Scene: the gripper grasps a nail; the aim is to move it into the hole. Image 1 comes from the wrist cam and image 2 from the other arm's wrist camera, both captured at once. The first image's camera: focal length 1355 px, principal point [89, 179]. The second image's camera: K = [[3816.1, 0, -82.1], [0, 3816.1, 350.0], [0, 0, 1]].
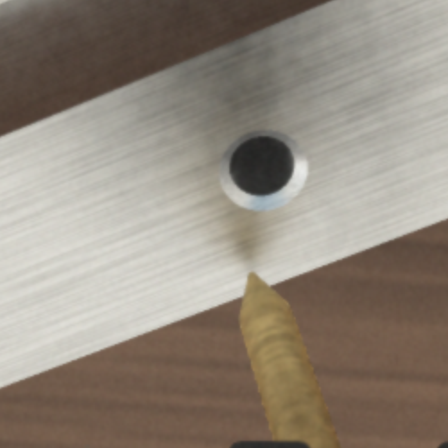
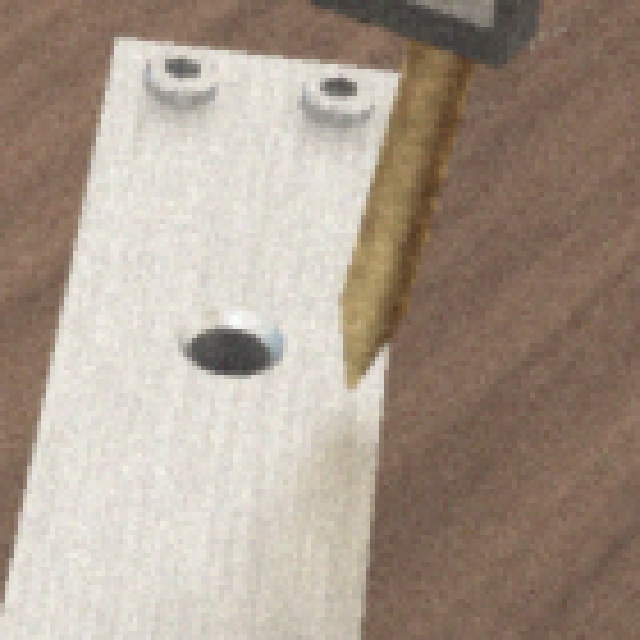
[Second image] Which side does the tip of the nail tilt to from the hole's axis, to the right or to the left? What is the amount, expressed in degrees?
Left, 5°
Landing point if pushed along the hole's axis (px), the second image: [349, 398]
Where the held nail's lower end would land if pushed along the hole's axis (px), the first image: [250, 269]
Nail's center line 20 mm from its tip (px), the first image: [296, 413]
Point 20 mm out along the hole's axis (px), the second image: [260, 110]
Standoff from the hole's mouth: 1.1 mm
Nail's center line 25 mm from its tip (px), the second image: [432, 89]
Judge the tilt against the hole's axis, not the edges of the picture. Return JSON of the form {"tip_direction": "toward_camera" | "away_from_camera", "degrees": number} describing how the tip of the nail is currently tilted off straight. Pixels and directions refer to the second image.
{"tip_direction": "toward_camera", "degrees": 2}
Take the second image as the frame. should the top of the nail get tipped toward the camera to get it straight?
yes
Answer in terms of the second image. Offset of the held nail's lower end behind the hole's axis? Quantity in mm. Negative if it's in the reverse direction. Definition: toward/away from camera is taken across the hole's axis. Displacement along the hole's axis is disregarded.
-4.4
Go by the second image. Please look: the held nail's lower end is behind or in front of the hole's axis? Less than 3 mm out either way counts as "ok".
In front
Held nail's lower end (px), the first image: [251, 274]
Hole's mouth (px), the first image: [263, 170]
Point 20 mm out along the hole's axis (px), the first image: [295, 278]
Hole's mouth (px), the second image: [231, 342]
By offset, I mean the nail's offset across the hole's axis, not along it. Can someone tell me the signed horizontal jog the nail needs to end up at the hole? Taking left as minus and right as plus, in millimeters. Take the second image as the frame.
-8.6 mm
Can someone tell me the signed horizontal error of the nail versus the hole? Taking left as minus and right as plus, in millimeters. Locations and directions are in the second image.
+8.6 mm
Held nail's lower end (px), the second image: [350, 386]
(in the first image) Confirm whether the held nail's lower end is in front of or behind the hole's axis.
Behind
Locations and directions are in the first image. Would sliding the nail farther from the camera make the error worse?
Yes
